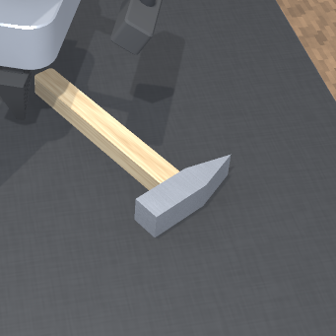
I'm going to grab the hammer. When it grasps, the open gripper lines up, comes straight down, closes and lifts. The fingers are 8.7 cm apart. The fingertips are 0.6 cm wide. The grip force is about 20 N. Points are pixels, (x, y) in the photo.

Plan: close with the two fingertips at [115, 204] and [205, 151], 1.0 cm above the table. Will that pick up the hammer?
Yes
